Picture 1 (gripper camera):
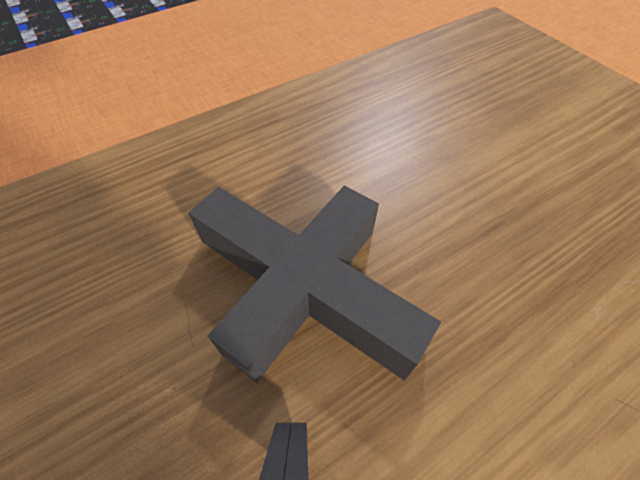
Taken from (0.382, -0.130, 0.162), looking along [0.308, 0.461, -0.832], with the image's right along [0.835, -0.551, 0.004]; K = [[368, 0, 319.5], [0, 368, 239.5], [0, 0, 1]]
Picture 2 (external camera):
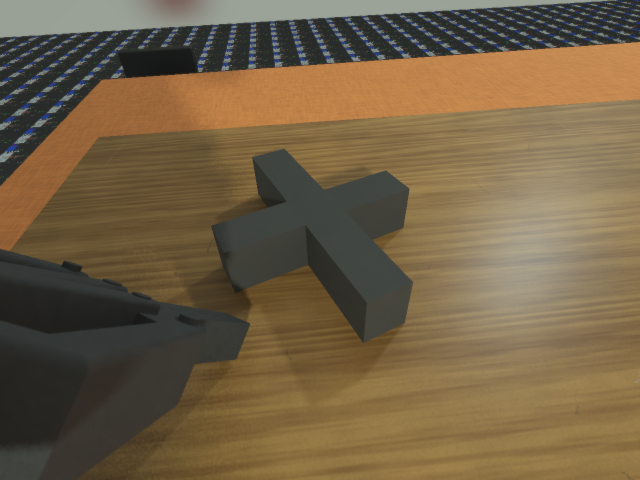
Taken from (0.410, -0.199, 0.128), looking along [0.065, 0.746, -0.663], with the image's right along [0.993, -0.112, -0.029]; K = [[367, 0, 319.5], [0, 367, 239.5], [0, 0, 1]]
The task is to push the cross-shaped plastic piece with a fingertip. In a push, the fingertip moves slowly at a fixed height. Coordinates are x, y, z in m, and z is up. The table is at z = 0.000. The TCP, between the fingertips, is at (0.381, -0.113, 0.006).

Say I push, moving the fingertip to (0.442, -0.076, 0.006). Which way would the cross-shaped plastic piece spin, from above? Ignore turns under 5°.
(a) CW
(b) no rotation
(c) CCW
c

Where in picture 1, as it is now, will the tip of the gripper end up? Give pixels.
(361, 287)

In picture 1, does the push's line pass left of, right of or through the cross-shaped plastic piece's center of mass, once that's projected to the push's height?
Right of it
